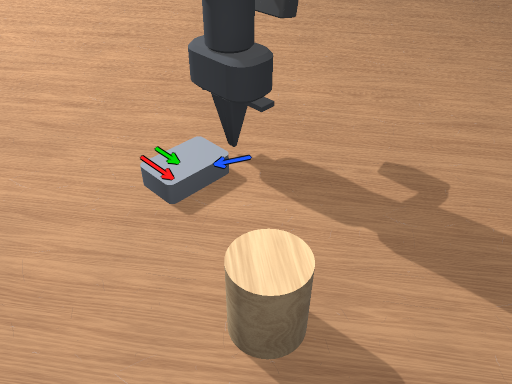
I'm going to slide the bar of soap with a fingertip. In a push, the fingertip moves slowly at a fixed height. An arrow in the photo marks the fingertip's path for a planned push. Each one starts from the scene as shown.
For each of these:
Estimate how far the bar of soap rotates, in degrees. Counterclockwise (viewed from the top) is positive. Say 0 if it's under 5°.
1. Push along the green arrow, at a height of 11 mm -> 0
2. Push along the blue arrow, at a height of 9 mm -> 0
